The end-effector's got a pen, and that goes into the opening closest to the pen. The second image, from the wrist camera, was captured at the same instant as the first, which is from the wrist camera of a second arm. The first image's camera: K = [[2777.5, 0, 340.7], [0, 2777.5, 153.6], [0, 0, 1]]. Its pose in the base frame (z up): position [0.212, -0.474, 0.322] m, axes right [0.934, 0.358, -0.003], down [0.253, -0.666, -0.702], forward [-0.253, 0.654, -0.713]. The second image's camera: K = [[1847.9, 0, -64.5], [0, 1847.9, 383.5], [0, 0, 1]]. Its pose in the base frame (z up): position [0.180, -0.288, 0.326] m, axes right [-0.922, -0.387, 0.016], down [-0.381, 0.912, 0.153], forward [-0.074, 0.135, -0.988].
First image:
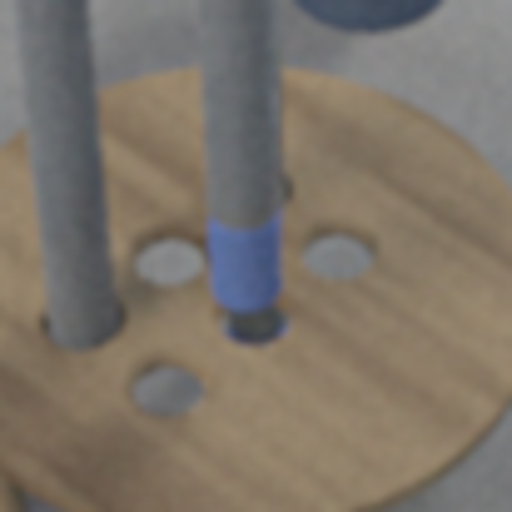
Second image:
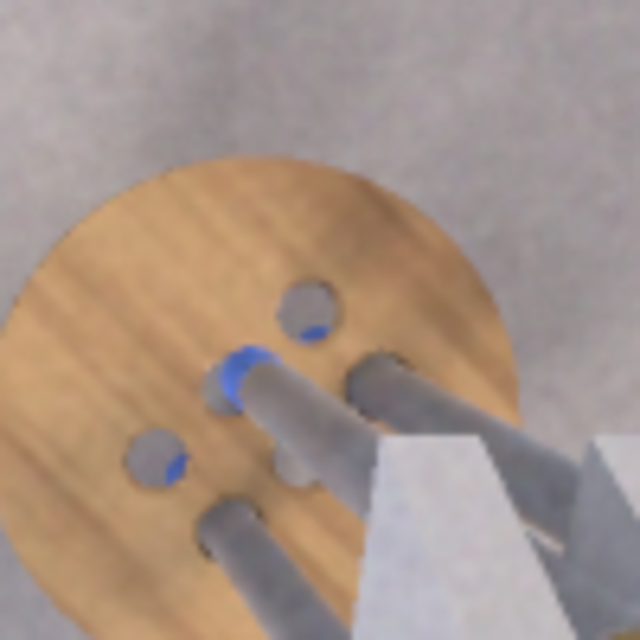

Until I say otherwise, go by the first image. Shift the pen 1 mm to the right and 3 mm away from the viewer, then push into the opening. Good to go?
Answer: Yes. It's already straight, so go ahead.
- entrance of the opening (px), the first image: [254, 313]
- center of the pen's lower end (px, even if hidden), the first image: [247, 290]
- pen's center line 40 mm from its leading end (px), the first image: [237, 46]
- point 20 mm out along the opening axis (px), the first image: [250, 201]
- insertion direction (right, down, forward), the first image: [0.00, 0.70, 0.71]
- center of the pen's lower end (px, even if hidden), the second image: [249, 375]
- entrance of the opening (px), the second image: [233, 388]
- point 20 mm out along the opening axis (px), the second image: [260, 411]
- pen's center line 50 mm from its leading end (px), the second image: [332, 441]
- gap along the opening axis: 8 mm
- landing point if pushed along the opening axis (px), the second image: [239, 367]
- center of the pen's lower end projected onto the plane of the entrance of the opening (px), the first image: [248, 332]
